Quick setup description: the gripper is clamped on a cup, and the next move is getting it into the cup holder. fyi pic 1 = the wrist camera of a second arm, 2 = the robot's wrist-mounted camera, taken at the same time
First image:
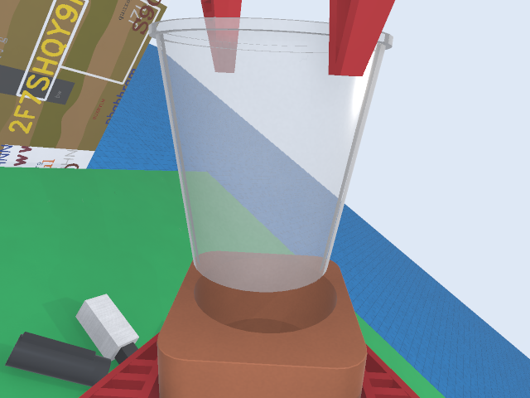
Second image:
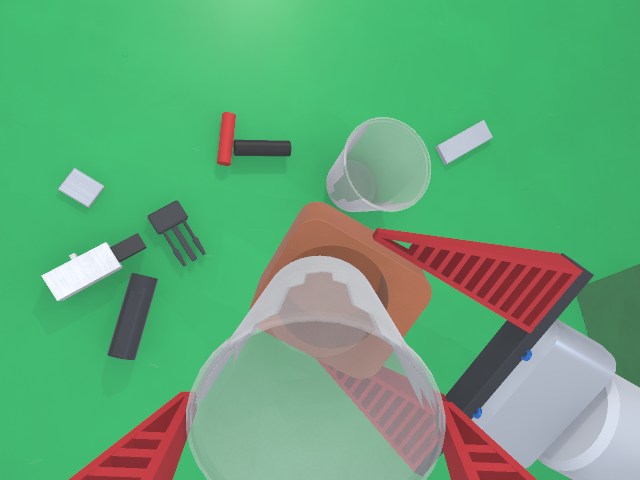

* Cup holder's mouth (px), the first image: (265, 288)
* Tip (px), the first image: (260, 257)
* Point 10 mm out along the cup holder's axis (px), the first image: (267, 259)
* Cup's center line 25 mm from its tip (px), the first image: (264, 179)
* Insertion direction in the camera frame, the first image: [-0.05, 0.95, 0.30]
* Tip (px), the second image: (319, 308)
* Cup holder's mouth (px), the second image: (331, 298)
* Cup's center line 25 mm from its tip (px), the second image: (318, 344)
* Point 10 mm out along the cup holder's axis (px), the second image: (331, 310)
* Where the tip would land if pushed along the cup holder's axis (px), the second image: (320, 298)
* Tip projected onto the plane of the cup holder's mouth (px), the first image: (259, 282)
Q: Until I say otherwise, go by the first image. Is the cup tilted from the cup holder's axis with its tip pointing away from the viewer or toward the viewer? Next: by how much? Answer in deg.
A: 0°
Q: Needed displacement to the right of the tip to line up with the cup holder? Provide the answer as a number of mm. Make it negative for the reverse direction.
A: 2
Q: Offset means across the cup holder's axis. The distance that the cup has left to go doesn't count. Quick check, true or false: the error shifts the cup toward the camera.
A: False
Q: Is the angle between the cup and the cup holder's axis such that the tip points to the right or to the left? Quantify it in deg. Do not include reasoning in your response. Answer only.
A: 0°
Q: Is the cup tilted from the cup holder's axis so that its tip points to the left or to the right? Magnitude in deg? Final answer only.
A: 0°
